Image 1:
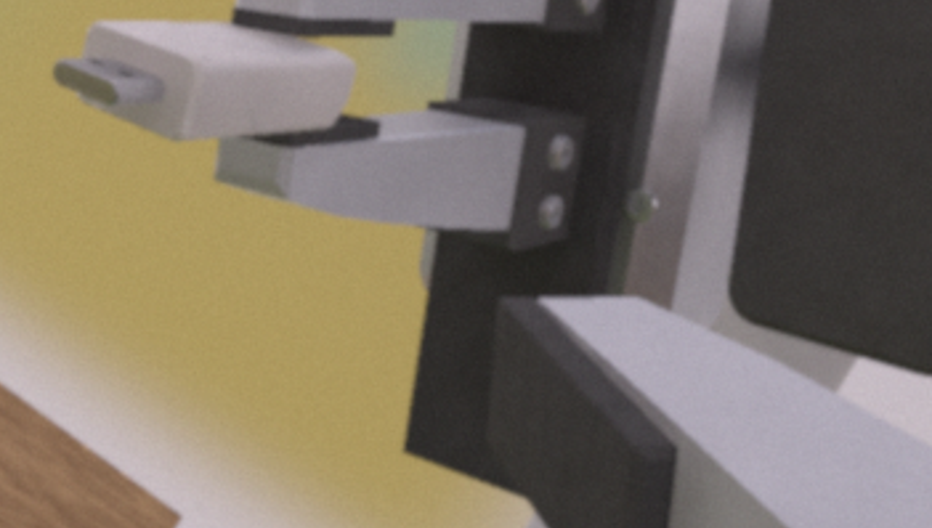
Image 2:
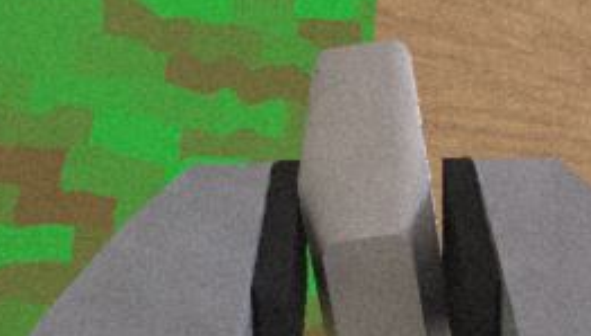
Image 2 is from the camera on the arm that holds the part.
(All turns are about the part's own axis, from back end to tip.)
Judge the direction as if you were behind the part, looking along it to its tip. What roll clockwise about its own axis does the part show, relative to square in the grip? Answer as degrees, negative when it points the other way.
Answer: -8
